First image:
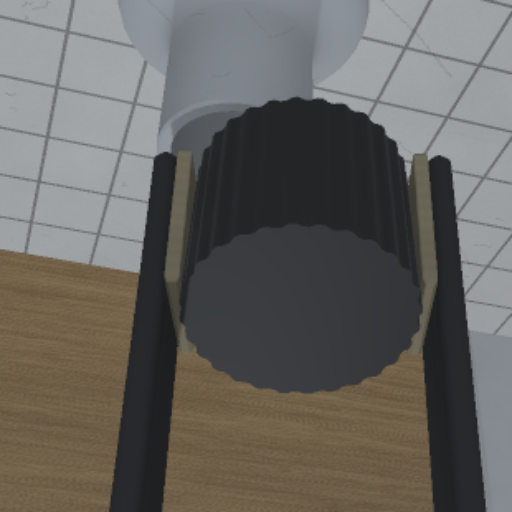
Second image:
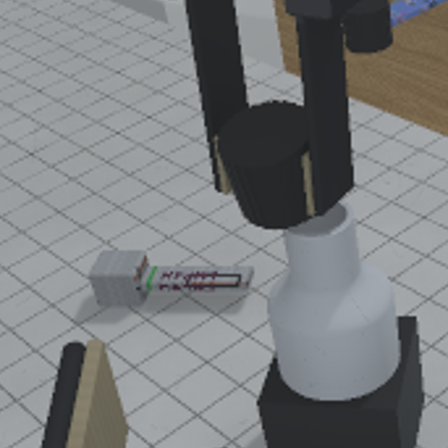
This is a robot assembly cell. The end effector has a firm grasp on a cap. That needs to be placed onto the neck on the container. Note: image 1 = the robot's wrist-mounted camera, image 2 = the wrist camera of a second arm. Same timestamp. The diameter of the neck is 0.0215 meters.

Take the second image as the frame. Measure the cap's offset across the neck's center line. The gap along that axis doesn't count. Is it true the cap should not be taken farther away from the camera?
Yes

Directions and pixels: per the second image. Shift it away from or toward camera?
Toward

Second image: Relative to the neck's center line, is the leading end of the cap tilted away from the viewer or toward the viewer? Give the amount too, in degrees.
10° away

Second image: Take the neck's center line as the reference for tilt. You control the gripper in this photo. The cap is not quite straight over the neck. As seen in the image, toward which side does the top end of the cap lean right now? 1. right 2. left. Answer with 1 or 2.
2

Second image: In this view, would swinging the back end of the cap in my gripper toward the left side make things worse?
Yes

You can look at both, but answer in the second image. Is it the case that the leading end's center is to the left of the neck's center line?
yes

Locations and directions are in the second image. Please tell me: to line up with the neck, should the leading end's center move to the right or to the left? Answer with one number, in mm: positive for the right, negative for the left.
8.0
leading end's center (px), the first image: [302, 182]
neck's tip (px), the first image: [234, 154]
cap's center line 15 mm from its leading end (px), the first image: [301, 261]
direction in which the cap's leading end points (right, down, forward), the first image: [0.00, -0.59, 0.81]
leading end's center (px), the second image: [285, 195]
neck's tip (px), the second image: [317, 216]
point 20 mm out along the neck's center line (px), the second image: [307, 156]
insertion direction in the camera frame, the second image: [0.10, 0.77, 0.63]
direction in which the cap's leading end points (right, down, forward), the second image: [0.19, 0.63, 0.75]
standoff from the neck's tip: 5.6 mm
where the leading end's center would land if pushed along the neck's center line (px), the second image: [288, 211]
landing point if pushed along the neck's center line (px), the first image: [302, 151]
